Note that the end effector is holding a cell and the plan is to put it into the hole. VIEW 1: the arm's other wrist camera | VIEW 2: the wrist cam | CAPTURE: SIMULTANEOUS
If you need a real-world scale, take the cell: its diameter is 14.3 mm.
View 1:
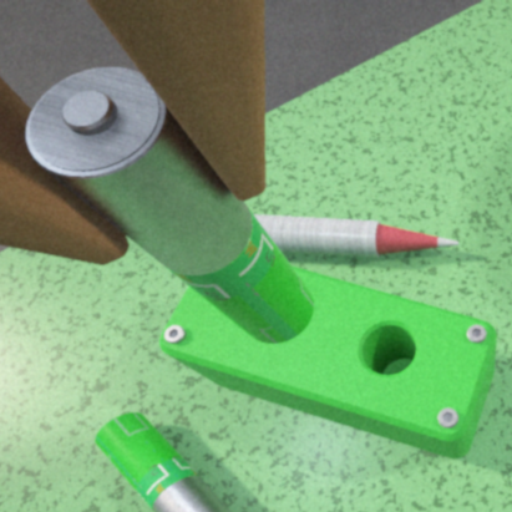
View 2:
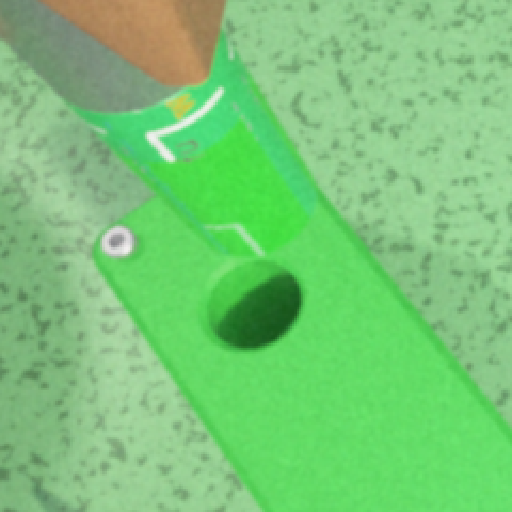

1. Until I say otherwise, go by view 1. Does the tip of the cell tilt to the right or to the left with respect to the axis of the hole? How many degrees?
0 degrees
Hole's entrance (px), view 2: [251, 301]
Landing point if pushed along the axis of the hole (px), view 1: [333, 373]
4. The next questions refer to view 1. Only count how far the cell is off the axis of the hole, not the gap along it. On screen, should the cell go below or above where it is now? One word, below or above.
above
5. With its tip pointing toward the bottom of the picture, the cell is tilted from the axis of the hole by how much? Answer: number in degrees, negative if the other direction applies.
-2
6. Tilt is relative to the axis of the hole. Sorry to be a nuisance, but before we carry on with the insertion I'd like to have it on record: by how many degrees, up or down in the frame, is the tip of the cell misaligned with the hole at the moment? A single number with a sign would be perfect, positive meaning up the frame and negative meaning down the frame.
+2°
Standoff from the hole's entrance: 39.6 mm
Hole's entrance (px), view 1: [388, 348]
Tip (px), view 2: [254, 201]
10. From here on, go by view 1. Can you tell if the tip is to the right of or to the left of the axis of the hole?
Left
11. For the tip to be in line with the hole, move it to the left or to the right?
Right
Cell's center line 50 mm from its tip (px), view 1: [94, 117]
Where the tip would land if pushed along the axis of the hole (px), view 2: [352, 312]
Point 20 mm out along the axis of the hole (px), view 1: [374, 318]
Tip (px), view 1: [278, 310]
